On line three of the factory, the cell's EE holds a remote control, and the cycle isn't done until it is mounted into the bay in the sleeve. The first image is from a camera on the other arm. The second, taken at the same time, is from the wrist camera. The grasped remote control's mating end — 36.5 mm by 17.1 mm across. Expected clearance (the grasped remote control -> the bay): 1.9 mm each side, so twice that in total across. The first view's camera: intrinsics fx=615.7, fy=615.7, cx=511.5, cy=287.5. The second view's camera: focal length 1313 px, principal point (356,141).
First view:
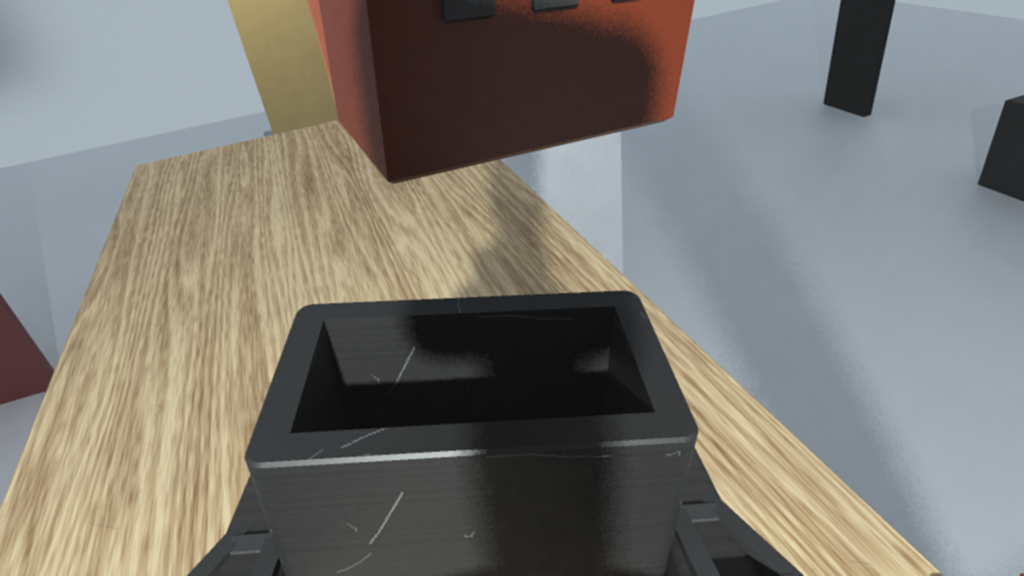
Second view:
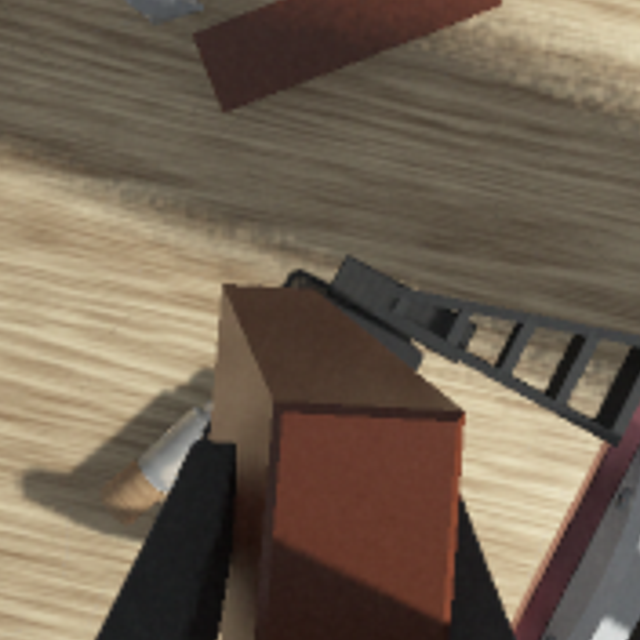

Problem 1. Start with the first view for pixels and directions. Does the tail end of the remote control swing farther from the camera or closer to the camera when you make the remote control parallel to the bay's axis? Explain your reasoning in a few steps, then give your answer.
If it were straight, the remote control would be seen about 71° from end-on
It's seen about 67° from end-on
Its tail end leans 71 - 67 = 4° closer to the camera, so its leading end points farther from the camera
=> Farther

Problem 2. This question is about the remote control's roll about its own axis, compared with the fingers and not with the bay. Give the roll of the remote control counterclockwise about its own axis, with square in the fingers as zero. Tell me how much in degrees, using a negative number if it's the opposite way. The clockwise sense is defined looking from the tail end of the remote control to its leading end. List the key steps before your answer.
Across its leading end, its midline runs from (369,153) to (624,101)
Square in the fingers, that would run from (370,155) to (622,99)
So it's rolled about 2° clockwise
=> -2

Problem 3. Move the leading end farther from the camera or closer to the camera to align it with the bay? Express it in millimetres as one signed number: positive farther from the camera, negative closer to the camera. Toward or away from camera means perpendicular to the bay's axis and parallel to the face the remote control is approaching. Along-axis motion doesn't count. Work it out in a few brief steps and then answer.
Leading end at (508,125), bay at (473,361)
Gap along the axis ≈ 25.3 mm
Pushed straight in, it lands at (508,298)
Its miss has a component of 62.2 px farther from the camera
Scale that way ≈ 4.5 px/mm
Offset = 62.2 / 4.5 = 13.8 mm
=> -13.8

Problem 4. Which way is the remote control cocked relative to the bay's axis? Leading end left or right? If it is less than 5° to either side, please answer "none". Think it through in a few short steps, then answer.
Leading end at (508,125)
10 mm back along its center line: (509,39)
If it were straight, that would be at (508,37)
The difference has a component of 1.0 px right
At about 8.97 px/mm, that's 1.0 / 8.97 = 0.1 mm
Its tail end leans asin(0.1 / 10) = 1° that way, so its leading end points left
=> none

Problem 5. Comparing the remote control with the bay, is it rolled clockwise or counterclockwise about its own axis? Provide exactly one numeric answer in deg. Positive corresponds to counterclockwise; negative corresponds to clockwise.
24

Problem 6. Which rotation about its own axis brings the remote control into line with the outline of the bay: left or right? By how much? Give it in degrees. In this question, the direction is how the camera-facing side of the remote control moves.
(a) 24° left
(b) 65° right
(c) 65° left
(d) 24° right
a
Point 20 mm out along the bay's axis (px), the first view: (467,217)
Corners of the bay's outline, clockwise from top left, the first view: (323,319), (614,306), (655,412), (290,433)
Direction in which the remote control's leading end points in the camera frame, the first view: [-0.02, 0.79, 0.61]
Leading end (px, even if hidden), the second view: (260,385)
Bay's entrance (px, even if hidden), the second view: (307,425)
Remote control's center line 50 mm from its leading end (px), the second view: (282,439)
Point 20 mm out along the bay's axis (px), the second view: (310,442)
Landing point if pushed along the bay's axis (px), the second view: (261,369)

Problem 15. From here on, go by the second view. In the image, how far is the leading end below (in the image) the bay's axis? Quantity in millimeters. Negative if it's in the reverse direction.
-11.3

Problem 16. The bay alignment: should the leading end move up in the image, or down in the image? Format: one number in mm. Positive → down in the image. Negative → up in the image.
11.3
